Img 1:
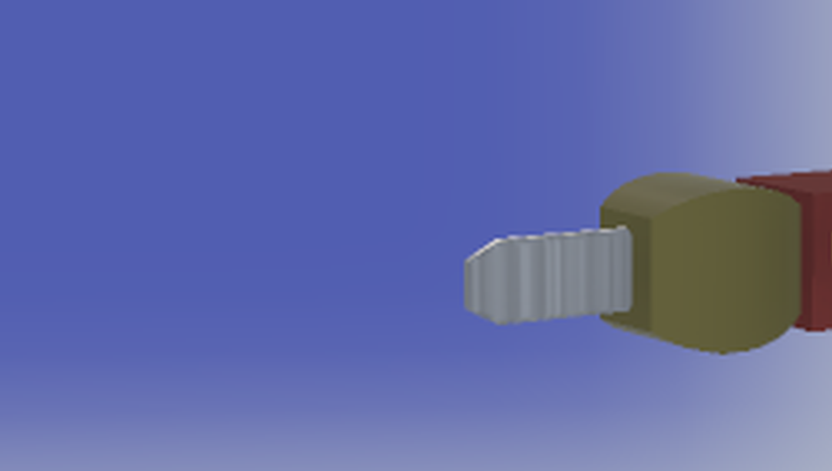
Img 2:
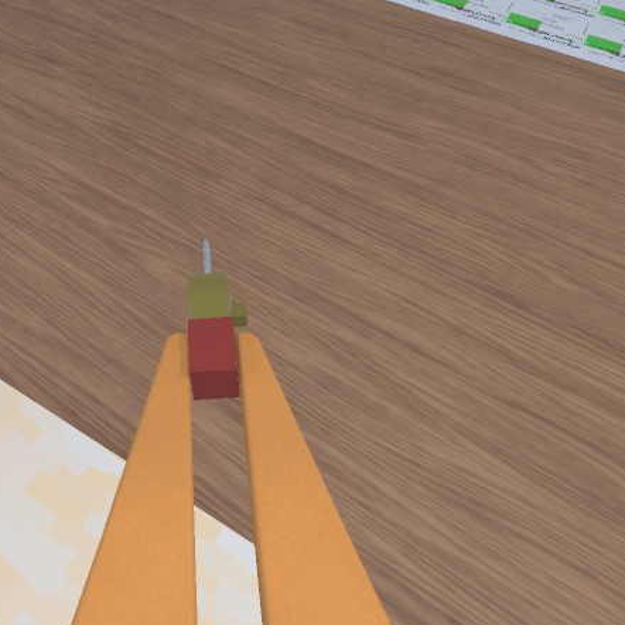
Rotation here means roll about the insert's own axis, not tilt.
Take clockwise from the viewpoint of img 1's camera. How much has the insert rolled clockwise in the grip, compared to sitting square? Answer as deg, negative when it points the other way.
7

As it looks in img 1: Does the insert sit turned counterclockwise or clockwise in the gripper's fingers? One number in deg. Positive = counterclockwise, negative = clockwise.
-7
